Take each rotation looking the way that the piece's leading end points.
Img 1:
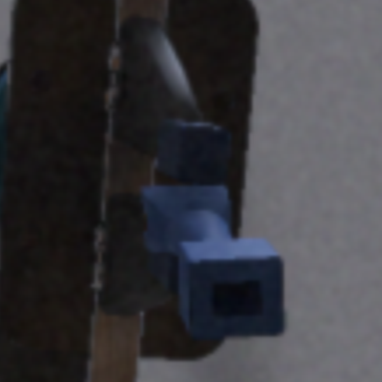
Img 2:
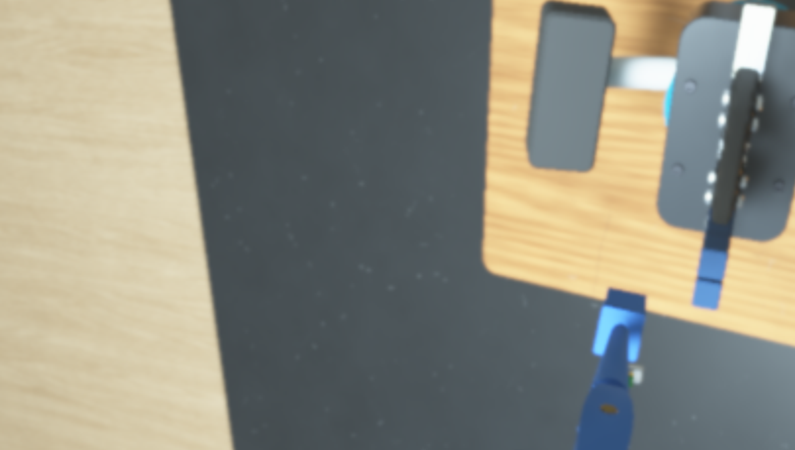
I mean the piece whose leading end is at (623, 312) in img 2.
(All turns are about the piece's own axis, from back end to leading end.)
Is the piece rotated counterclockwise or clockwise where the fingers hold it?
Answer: clockwise
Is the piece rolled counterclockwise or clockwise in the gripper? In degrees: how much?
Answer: 8° clockwise
